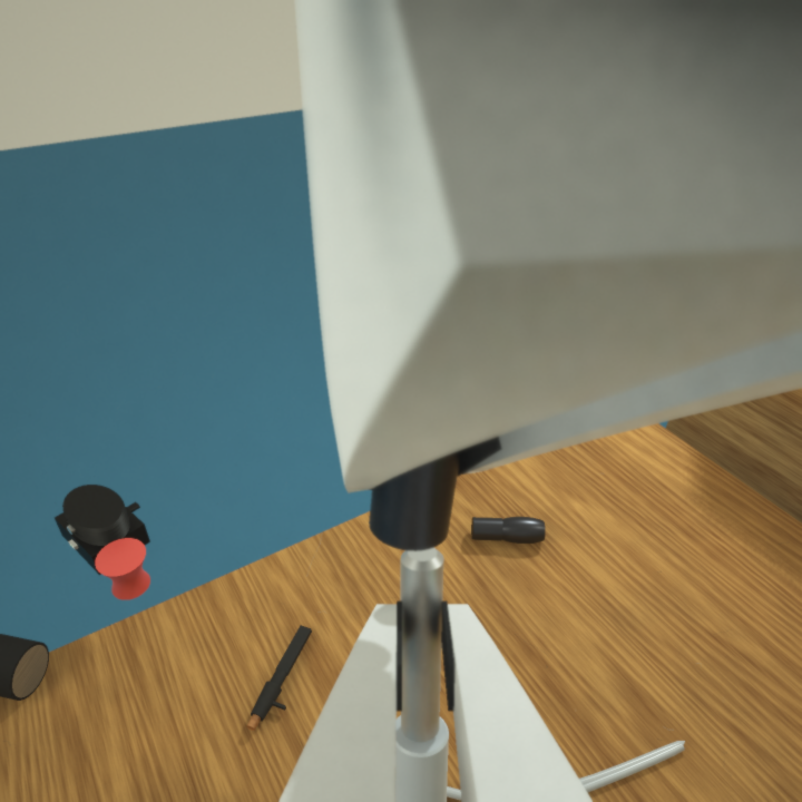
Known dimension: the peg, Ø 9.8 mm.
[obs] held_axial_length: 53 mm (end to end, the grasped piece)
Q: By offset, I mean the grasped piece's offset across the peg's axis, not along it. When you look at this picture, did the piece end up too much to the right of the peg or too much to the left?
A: left

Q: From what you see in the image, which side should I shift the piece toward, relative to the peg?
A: The right

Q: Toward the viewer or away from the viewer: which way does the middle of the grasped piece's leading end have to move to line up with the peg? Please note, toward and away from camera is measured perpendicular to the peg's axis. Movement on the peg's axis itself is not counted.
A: away

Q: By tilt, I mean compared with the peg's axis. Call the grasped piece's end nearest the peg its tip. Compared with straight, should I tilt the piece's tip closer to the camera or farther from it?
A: Closer to the camera.
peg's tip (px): [422, 552]
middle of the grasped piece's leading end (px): [408, 526]
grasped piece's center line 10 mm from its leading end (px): [413, 486]
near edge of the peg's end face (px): [422, 561]
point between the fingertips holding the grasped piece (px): [409, 458]
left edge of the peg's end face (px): [407, 552]
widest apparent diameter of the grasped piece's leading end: 80 px
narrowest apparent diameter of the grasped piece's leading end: 47 px
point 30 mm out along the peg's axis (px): [424, 430]
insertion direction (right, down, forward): [0.00, 0.93, 0.36]
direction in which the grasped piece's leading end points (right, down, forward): [-0.10, 0.90, 0.41]
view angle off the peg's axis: 56°

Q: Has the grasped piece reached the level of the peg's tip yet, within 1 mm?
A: no
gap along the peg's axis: 10.6 mm
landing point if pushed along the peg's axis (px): [408, 568]
